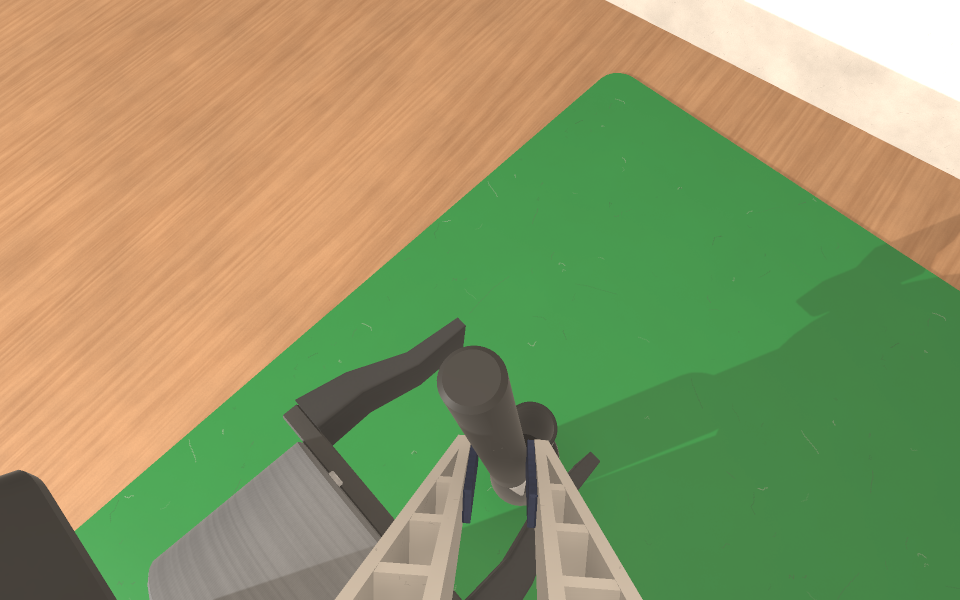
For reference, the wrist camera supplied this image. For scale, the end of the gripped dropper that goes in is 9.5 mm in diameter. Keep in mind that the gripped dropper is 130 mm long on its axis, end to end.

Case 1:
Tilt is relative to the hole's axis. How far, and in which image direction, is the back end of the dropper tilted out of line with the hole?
5° to the left

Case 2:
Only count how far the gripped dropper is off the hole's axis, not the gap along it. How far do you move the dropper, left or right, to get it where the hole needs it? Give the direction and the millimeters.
4 mm right

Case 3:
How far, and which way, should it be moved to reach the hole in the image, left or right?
4 mm right

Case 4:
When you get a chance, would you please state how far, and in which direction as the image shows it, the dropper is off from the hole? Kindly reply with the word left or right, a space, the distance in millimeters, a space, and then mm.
left 4 mm

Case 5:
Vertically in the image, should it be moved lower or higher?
Higher
